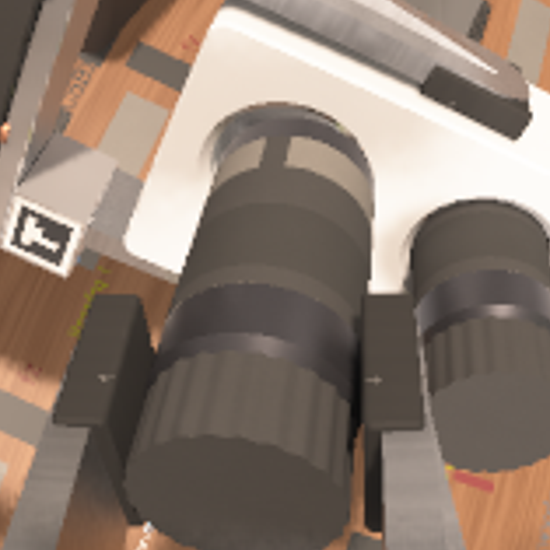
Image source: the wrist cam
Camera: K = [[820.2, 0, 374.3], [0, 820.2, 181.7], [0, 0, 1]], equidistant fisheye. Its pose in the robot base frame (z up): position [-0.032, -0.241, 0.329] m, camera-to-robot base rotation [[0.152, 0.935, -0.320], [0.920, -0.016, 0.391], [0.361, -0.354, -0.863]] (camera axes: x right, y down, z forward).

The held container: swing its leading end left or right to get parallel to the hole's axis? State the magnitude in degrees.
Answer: right, 0.3 degrees

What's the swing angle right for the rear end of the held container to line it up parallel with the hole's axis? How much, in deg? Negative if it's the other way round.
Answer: -0.3

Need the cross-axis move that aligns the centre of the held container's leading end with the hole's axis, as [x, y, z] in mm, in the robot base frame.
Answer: [2.3, -2.2, -5.1]

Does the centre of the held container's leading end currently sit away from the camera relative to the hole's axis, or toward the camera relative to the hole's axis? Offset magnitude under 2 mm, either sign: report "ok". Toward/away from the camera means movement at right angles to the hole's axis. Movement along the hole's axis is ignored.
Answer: toward

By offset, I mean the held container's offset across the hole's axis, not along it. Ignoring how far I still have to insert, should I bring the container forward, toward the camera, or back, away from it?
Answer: I should bring it back.

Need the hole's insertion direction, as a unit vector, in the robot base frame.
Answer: [-0.78, 0.37, -0.51]

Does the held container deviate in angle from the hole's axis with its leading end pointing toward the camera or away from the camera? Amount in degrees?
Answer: away, 0.3 degrees

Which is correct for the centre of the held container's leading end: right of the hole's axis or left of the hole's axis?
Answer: right

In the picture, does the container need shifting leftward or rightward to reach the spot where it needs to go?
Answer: It needs shifting leftward.

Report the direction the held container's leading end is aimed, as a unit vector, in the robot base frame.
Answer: [-0.78, 0.36, -0.51]

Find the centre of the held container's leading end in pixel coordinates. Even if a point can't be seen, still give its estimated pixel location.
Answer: (296, 180)

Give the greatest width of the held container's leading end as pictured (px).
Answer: 133 px

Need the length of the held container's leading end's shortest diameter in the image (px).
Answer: 110 px

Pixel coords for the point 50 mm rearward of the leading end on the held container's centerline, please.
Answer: (253, 406)

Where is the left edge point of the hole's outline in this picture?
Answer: (209, 162)

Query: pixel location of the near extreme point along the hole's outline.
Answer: (298, 114)

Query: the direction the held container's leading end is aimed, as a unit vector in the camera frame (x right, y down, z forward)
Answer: [0.03, -0.55, 0.83]

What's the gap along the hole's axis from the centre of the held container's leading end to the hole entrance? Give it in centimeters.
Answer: 0.75 cm

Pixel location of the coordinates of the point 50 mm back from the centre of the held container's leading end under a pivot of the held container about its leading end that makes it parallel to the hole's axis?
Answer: (250, 407)

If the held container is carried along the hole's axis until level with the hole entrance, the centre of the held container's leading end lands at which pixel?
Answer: (301, 156)

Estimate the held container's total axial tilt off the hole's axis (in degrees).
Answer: 0.4 degrees
